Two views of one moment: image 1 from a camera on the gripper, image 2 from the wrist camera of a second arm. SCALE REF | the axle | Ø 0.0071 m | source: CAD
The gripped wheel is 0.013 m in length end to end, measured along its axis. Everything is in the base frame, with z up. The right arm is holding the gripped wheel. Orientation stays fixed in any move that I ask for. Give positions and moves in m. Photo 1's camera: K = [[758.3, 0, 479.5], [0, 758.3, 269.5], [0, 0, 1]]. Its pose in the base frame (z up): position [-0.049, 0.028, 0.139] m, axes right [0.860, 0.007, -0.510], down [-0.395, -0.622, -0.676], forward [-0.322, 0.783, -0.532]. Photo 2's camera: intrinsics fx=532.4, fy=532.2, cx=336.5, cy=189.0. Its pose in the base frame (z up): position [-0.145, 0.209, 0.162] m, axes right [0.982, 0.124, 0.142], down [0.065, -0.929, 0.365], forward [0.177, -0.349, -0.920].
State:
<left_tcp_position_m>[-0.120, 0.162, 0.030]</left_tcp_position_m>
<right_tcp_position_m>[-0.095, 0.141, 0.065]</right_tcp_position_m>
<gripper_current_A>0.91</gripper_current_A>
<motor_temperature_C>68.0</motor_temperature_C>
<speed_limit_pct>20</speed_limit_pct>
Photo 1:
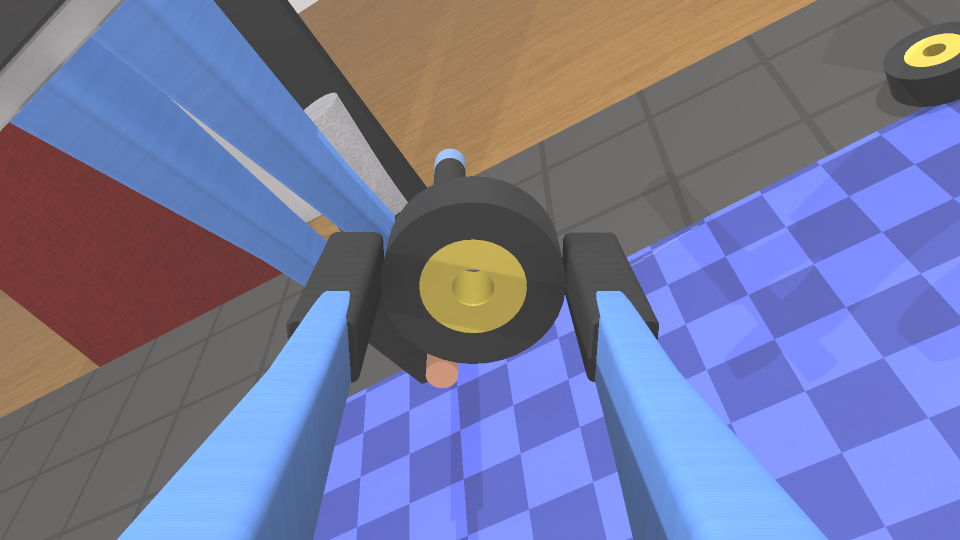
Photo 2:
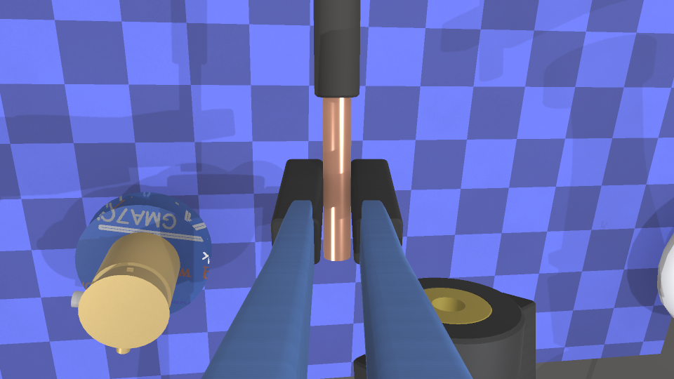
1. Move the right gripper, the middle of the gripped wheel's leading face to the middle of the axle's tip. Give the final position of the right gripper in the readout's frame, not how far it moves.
[-0.117, 0.139, 0.041]
